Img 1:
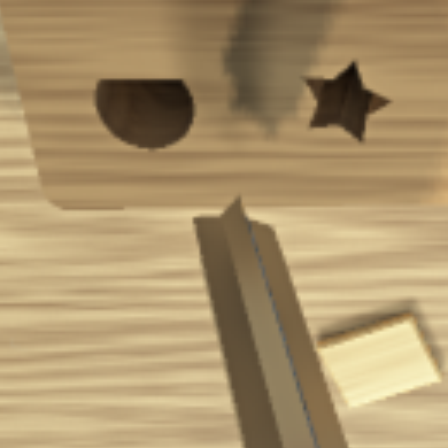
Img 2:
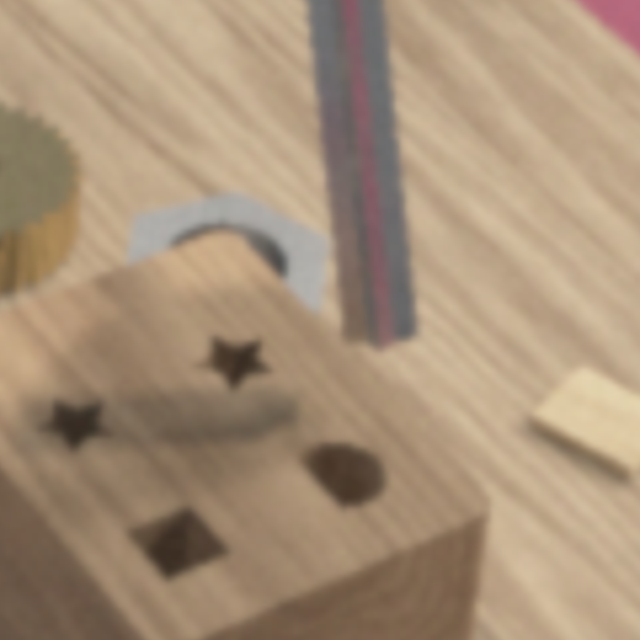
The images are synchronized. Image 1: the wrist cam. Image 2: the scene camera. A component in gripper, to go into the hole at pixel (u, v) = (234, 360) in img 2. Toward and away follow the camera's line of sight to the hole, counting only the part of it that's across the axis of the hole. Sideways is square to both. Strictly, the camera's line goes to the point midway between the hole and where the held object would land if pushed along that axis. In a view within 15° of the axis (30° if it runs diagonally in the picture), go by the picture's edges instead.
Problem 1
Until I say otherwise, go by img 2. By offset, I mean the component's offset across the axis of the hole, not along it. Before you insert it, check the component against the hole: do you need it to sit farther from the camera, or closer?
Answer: Farther
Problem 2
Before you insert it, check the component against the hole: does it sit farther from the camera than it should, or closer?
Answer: Closer
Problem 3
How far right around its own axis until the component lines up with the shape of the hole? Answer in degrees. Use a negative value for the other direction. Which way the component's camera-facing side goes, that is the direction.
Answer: 0
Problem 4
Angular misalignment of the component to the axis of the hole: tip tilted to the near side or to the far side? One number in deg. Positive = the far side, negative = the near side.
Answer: -14
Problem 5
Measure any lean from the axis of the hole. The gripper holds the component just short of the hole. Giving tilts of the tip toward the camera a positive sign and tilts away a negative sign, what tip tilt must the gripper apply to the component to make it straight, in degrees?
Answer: -14°
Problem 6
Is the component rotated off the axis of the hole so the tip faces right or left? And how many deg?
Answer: 11° right
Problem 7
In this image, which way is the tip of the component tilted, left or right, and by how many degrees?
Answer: Right, 11 degrees
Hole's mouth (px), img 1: (344, 102)
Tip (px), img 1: (230, 233)
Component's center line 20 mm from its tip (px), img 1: (251, 306)
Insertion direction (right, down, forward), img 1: [-0.03, -0.52, 0.85]
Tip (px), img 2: (381, 335)
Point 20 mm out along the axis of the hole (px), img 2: (243, 255)
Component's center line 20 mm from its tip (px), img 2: (368, 209)
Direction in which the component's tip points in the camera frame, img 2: [0.11, 0.95, 0.29]
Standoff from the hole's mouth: 10.7 mm
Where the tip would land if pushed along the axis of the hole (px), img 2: (375, 391)
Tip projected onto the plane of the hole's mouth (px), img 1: (244, 196)
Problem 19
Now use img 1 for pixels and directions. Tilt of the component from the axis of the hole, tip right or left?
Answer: Left
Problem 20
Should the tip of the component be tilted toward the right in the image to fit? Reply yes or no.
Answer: yes
